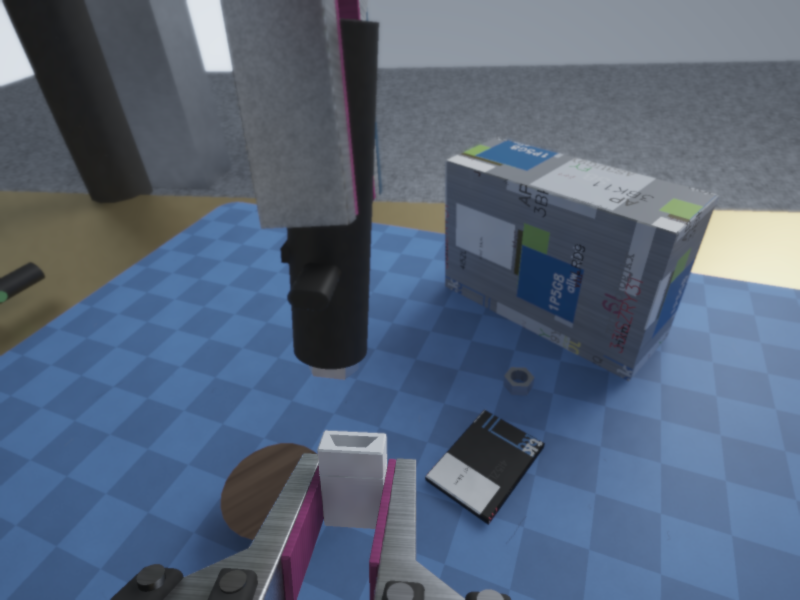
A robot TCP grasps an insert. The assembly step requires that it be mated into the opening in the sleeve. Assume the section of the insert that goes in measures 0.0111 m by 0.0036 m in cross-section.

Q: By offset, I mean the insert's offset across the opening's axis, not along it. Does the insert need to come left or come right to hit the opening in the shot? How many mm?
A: Right, 4 mm

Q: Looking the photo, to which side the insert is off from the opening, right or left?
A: Left

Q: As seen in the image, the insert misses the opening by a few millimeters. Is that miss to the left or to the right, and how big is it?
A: To the left, 4 mm

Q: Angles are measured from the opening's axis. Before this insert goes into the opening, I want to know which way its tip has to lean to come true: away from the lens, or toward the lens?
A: Toward the lens

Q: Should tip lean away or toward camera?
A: toward

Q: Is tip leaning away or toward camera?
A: away

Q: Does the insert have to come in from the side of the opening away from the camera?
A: No

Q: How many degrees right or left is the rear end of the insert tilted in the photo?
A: 3° right.
